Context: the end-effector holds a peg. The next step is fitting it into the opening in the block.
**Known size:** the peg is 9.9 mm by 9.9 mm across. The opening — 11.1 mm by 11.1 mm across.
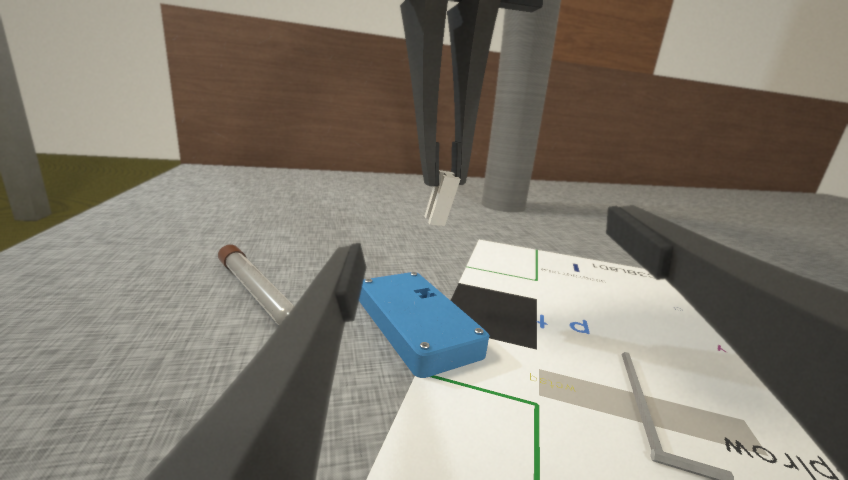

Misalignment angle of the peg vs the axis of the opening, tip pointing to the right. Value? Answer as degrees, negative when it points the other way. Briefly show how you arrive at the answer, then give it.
Tip at [434, 221]
20 mm back along its center line: [444, 190]
If it were straight, that would be at [438, 188]
The difference has a component of 6.4 px to the right
At about 1.75 px/mm, that's 6.4 / 1.75 = 3.7 mm
Its rear end leans asin(3.7 / 20) = 11° that way, so its tip points to the left
Final answer: -11
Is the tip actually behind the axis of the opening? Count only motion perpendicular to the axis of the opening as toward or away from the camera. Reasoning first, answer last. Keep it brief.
Tip at [434, 221], opening at [425, 293]
Gap along the axis ≈ 45.3 mm
Pushed straight in, it lands at [427, 289]
Its miss has a component of 4.0 px away from the viewer
Scale that way ≈ 0.74 px/mm
Offset = 4.0 / 0.74 = 5.4 mm
Final answer: Yes
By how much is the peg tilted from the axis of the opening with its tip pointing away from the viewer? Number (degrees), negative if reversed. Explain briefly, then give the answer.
If it were straight, the peg would be seen about 73° from end-on
It's seen about 66° from end-on
Its rear end leans 73 - 66 = 7° toward the viewer, so its tip points away from the viewer
Final answer: +7
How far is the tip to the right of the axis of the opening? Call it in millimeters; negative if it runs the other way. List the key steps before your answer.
Tip at [434, 221], opening at [425, 293]
Gap along the axis ≈ 45.3 mm
Pushed straight in, it lands at [427, 289]
Its miss has a component of 1.9 px to the right
Scale that way ≈ 1.59 px/mm
Offset = 1.9 / 1.59 = 1.2 mm
Final answer: +1.2
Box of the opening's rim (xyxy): [413, 287, 436, 298]
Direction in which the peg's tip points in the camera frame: [-0.26, 0.85, 0.46]
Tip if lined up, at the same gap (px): [432, 223]
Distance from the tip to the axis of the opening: 5.5 mm
